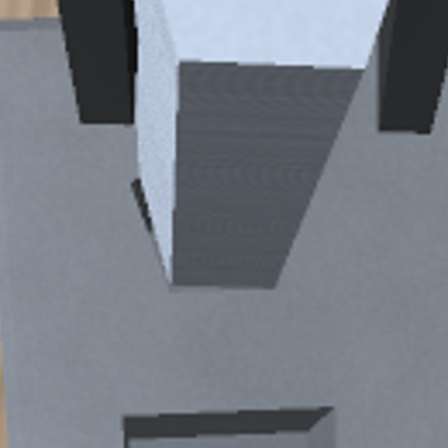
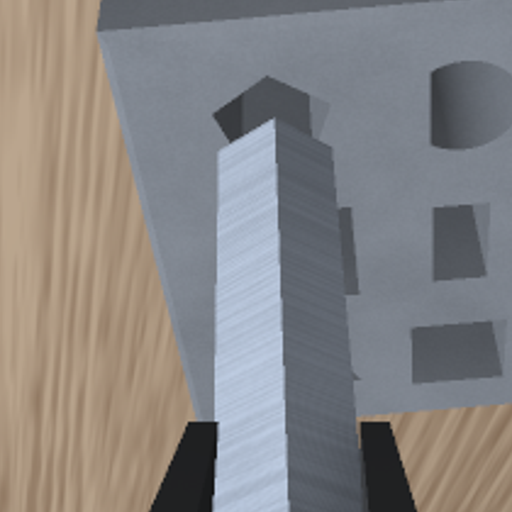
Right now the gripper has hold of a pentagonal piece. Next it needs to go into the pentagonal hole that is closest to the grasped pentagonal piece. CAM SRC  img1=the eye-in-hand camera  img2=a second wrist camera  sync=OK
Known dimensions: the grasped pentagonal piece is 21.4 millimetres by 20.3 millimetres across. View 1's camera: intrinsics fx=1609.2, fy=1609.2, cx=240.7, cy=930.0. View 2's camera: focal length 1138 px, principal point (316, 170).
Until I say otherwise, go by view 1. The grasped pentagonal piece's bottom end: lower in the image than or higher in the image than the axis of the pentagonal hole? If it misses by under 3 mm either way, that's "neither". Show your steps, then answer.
Tip at (224, 210), pentagonal hole at (219, 210)
Gap along the axis ≈ 9.2 mm
Pushed straight in, it lands at (221, 225)
Its miss has a component of 14.4 px down in the image
Scale that way ≈ 8.19 px/mm
Offset = 14.4 / 8.19 = 1.8 mm
So: neither

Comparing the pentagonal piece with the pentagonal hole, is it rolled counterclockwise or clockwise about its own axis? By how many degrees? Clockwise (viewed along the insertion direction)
clockwise, 4°
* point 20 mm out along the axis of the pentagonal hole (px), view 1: (226, 174)
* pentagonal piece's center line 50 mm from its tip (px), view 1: (244, 96)
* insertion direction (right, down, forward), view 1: [-0.05, -0.22, 0.97]
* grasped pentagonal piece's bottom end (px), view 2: (275, 162)
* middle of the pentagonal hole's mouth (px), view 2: (273, 123)
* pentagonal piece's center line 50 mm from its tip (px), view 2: (283, 378)
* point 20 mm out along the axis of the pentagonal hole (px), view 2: (275, 196)
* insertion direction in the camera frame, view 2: [-0.05, -0.69, 0.72]
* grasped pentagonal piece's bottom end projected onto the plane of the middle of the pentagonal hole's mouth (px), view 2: (274, 130)
